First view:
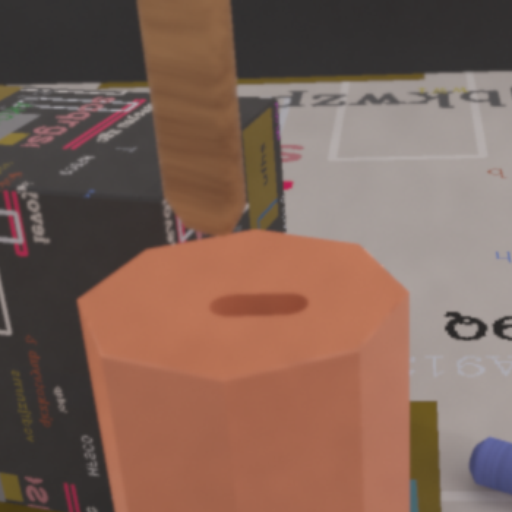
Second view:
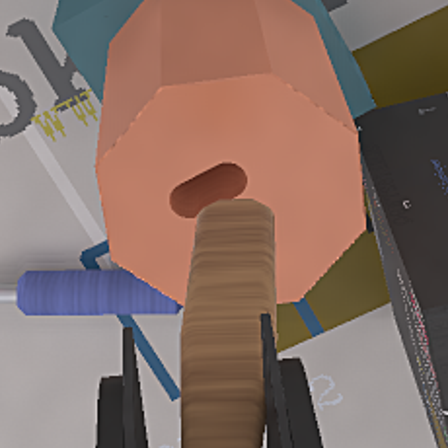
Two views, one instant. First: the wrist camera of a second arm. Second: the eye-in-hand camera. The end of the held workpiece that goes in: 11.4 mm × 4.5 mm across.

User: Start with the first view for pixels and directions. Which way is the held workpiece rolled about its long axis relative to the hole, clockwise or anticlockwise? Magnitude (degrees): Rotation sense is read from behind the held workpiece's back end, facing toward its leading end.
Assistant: Clockwise, 25 degrees

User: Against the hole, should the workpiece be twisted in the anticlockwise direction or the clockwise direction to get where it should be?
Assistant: anticlockwise

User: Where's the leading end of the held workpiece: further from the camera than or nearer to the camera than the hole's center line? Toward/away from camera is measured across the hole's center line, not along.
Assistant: Nearer

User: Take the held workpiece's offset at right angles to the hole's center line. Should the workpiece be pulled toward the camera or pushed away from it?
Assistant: pushed

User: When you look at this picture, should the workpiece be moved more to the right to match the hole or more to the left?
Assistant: right

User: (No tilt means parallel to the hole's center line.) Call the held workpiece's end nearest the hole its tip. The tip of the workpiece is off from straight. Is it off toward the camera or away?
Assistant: away

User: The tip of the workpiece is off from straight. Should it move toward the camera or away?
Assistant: toward
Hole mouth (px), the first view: (258, 304)
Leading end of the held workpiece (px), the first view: (208, 227)
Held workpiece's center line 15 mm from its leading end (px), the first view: (196, 120)
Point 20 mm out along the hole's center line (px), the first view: (247, 163)
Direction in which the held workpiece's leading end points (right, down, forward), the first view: [0.04, 0.76, 0.65]
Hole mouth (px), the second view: (208, 190)
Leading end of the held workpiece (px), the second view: (236, 207)
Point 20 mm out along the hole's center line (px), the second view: (214, 264)
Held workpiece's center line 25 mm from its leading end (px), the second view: (231, 292)
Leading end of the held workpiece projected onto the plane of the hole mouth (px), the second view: (231, 165)
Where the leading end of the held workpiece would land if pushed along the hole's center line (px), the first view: (217, 312)

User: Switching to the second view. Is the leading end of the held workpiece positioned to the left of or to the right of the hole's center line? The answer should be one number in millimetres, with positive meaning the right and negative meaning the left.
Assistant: 4.1

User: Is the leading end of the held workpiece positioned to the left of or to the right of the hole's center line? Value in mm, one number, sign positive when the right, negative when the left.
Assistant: 4.1
